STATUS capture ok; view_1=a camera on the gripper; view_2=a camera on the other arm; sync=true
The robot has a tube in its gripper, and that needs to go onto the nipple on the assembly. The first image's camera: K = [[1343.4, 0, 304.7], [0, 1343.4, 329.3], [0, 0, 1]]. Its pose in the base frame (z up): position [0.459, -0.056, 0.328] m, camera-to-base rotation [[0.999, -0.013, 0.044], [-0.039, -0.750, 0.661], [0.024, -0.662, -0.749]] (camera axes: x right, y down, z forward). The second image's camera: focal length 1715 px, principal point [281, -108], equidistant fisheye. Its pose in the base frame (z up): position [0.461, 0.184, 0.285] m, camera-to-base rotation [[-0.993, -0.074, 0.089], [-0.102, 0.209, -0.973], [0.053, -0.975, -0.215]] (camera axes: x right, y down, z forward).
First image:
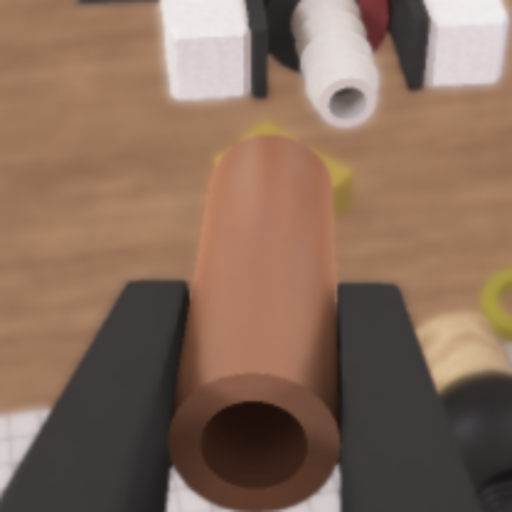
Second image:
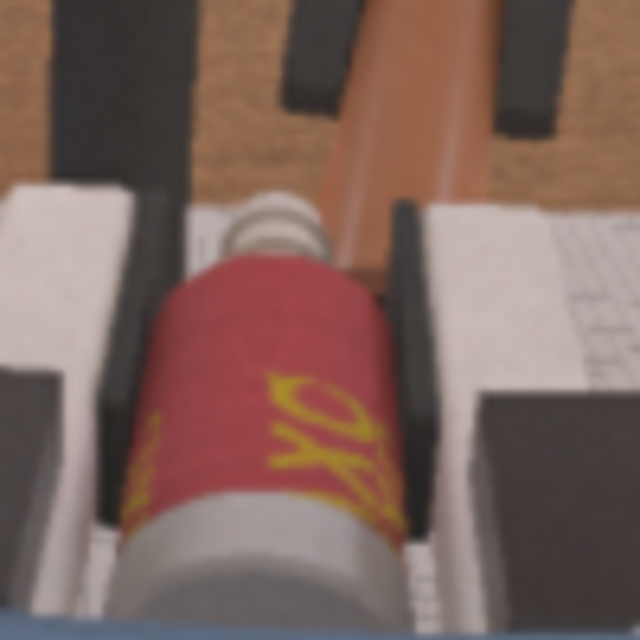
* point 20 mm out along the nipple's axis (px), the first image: [377, 214]
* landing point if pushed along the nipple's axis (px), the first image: [269, 180]
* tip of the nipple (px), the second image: [277, 230]
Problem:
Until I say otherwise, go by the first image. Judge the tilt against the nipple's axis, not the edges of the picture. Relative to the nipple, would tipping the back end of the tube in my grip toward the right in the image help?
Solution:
Yes
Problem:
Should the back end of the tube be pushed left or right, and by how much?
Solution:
Right, 5°
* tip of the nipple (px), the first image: [347, 103]
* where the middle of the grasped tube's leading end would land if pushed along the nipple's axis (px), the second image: [381, 346]
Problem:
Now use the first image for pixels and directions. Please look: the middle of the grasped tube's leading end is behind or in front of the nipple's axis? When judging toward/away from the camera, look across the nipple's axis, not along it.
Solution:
behind
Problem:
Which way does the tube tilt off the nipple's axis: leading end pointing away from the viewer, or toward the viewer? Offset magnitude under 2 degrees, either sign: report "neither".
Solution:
away
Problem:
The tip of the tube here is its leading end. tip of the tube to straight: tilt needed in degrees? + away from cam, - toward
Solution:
-14°
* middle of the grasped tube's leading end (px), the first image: [271, 191]
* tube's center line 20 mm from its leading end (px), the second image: [407, 179]
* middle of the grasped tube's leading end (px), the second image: [380, 333]
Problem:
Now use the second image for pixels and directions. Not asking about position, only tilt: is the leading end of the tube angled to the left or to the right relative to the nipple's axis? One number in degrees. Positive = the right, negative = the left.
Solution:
-9
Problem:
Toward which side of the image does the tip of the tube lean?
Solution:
Left
